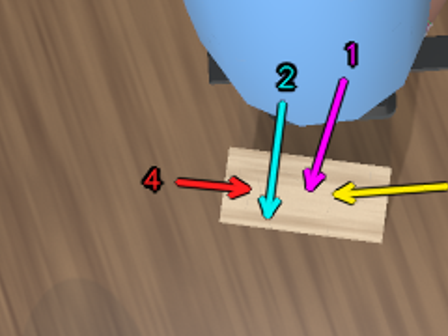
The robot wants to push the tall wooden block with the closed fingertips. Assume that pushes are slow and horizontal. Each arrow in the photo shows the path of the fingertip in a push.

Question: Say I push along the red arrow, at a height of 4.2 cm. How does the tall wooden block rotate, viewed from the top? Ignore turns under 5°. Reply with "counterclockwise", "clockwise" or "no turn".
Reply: no turn
